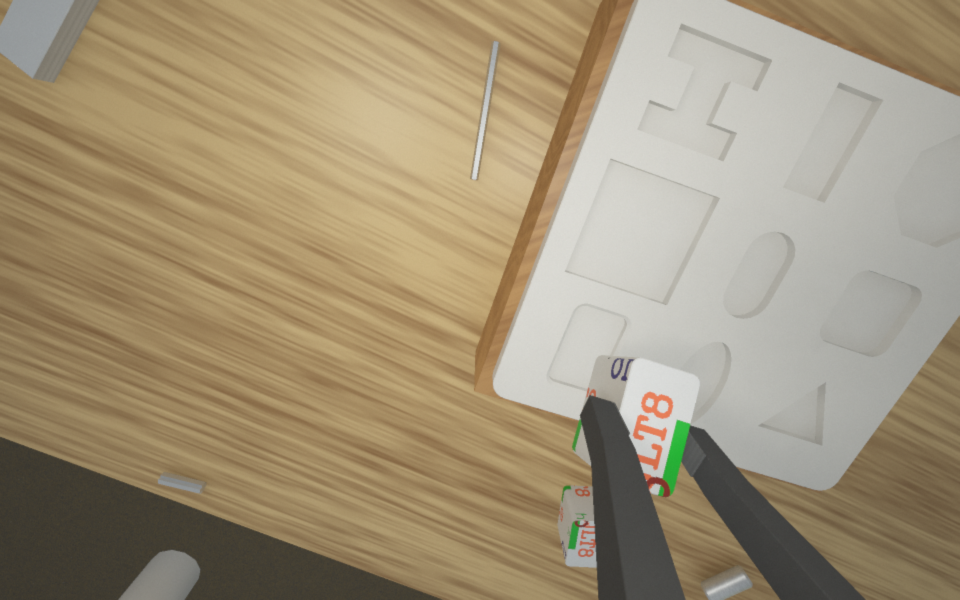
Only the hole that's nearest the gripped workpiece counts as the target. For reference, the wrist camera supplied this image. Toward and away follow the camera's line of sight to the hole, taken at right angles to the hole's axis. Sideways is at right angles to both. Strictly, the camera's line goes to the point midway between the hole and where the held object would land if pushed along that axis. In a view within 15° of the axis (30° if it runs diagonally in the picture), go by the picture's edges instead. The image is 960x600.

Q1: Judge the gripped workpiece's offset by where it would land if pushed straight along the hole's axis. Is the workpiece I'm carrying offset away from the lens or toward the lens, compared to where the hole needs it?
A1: It's offset away from the lens.

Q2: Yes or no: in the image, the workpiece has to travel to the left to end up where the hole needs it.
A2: No

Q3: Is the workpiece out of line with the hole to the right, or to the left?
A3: left

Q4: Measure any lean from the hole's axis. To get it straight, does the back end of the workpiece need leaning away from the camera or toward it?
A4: Away from the camera

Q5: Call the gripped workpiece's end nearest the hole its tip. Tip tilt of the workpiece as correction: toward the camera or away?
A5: As correction, the tip should be tilted 17.8° toward the camera.

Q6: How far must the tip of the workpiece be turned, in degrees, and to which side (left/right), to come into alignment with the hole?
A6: 16.3 degrees, right

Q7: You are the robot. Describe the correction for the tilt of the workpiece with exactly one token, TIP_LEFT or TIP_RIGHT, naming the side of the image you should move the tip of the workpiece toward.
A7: TIP_RIGHT

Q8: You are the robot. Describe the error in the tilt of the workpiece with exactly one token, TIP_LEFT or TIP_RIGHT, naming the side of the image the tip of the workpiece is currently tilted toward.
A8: TIP_LEFT
